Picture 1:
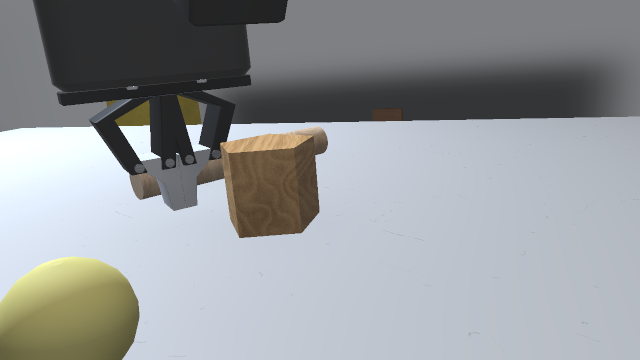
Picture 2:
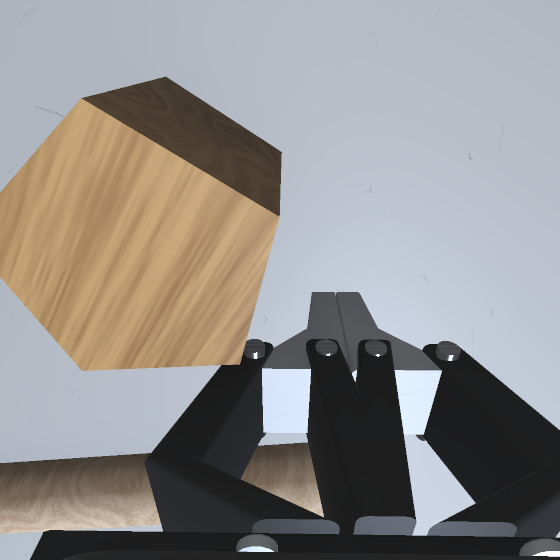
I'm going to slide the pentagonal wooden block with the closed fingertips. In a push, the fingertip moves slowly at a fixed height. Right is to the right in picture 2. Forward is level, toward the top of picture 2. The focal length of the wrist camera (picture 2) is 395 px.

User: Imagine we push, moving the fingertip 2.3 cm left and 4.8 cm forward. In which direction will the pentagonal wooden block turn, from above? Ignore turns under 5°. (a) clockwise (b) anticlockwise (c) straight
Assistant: b

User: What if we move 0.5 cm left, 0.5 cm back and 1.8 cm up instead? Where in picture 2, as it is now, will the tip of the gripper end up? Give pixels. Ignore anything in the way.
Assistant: [319, 381]

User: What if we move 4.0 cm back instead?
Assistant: [324, 417]
